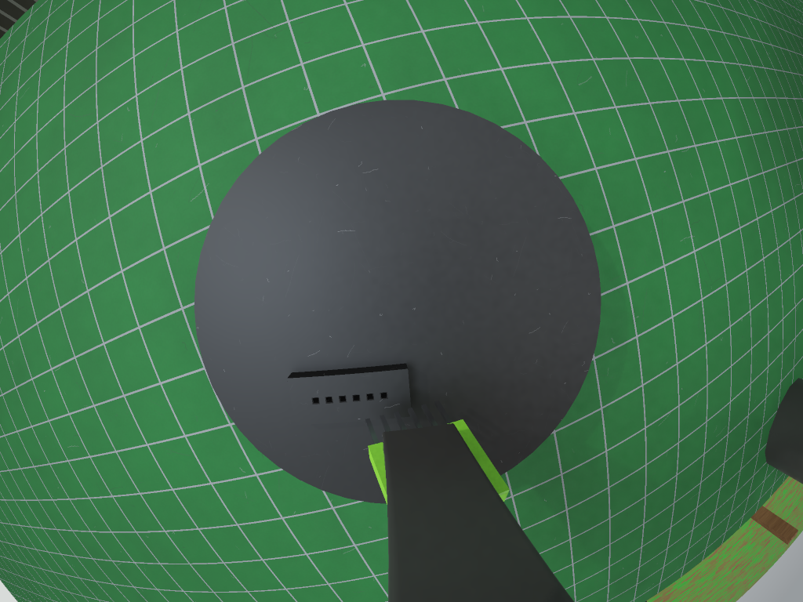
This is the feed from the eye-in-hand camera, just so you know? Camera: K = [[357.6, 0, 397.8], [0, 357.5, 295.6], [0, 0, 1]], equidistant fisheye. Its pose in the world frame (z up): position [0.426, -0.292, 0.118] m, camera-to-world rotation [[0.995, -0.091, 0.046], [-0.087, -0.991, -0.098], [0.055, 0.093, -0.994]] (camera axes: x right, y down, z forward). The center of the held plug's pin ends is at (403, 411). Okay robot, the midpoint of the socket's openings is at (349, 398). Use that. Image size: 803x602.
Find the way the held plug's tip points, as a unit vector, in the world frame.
[-0.25, 0.39, -0.89]
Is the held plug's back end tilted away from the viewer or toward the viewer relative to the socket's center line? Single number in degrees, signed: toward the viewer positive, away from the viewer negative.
-22
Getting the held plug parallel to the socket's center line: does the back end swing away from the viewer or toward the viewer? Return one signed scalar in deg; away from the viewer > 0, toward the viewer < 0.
-22
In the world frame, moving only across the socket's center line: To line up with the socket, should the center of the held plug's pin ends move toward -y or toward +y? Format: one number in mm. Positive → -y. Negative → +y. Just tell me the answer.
-2.1
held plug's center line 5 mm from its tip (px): (410, 426)
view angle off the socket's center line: 22°
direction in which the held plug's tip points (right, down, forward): [-0.33, -0.45, 0.83]
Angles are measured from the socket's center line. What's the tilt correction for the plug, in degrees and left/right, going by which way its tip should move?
17° right
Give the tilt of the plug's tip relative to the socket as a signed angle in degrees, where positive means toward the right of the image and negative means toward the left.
-17°
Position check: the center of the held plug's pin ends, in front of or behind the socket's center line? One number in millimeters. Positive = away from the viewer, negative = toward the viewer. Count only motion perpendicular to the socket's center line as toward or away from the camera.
0.6
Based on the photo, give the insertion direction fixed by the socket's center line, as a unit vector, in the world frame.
[0.00, 0.00, -1.00]
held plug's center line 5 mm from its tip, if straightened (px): (404, 420)
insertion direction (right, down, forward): [-0.05, -0.09, 0.99]
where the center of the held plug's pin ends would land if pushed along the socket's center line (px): (401, 401)
